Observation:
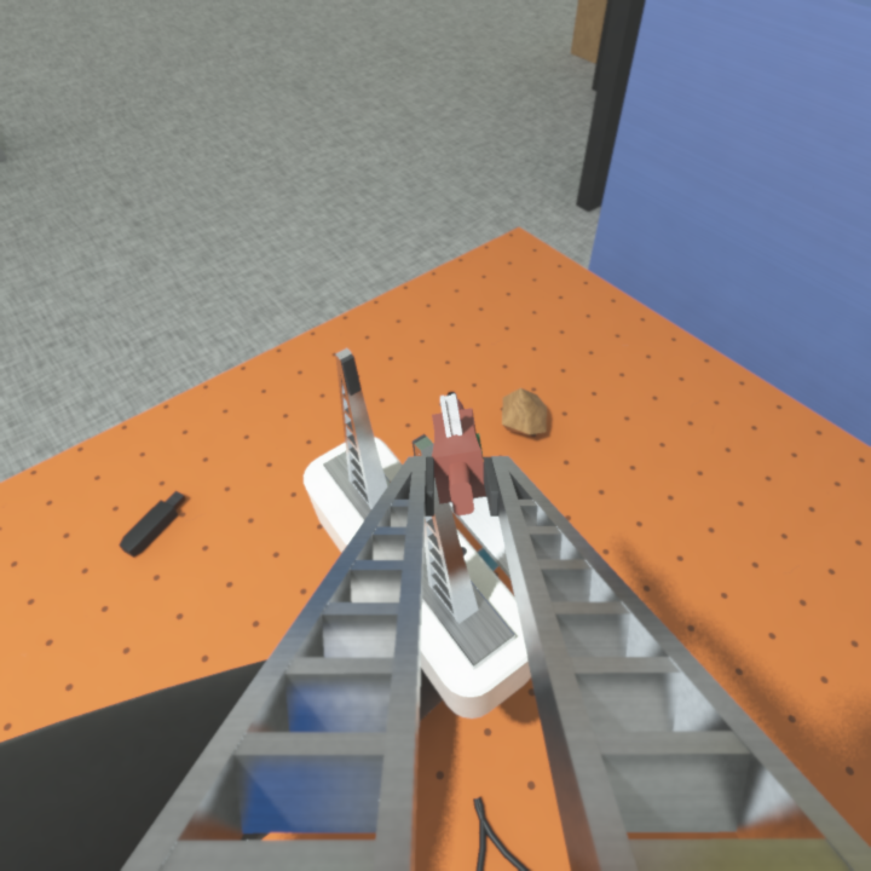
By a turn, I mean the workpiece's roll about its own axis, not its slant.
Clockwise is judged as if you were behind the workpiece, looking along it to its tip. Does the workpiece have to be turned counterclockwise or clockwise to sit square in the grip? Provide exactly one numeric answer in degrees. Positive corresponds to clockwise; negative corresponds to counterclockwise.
9.6
